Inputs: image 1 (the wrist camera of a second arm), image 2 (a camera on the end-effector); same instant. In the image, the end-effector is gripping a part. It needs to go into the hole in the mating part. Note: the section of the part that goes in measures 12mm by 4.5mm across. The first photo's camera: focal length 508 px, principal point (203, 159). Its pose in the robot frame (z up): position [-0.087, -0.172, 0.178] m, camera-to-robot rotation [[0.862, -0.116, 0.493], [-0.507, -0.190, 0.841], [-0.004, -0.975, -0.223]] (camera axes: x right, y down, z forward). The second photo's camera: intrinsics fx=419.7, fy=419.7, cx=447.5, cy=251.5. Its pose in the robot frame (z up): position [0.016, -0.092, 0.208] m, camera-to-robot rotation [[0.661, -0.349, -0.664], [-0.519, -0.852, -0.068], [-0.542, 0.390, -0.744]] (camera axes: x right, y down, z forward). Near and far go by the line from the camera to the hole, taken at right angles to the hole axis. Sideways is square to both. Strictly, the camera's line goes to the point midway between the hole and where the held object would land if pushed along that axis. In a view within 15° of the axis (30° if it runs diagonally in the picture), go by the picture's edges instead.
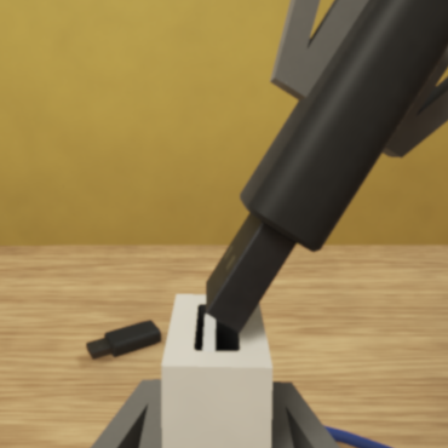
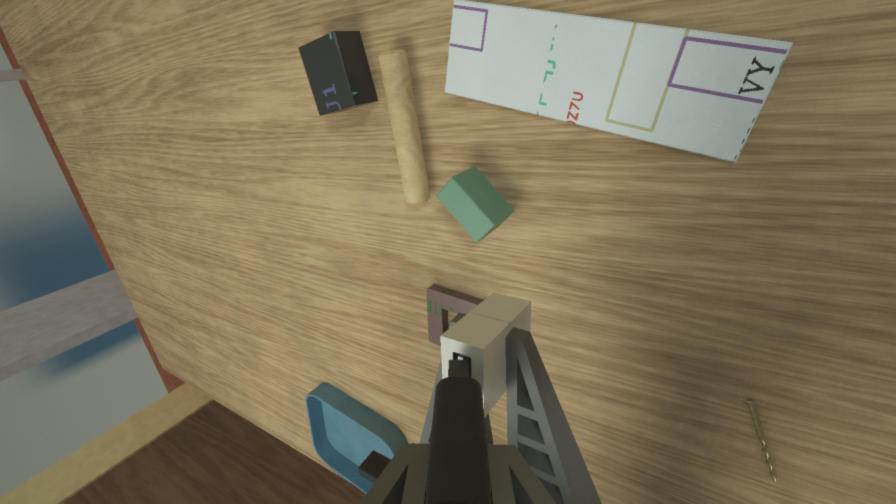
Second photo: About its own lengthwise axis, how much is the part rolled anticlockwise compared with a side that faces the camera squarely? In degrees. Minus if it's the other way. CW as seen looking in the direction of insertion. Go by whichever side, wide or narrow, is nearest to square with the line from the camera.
0
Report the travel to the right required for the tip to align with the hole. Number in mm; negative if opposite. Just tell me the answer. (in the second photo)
-0.2
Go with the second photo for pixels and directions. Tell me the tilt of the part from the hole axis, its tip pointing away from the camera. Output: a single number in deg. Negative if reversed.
25
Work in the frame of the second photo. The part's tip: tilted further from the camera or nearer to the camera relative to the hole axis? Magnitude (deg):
25° further
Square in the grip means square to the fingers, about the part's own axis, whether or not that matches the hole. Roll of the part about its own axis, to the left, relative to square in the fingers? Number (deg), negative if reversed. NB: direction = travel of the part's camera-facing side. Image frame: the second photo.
0
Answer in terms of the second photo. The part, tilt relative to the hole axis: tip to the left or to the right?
left
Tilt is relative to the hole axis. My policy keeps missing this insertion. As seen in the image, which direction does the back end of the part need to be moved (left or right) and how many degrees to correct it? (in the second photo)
Left, 22 degrees
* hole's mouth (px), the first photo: (217, 325)
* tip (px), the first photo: (220, 306)
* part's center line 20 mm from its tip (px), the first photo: (309, 166)
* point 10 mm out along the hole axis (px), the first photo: (217, 245)
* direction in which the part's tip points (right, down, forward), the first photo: [-0.53, 0.85, 0.03]
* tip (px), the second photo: (458, 382)
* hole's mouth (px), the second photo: (462, 377)
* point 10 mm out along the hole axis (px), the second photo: (438, 402)
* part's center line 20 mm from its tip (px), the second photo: (458, 442)
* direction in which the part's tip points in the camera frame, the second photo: [0.03, -0.24, 0.97]
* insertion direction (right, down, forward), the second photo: [0.55, -0.30, 0.78]
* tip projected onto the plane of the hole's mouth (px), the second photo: (463, 377)
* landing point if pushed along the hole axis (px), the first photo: (220, 324)
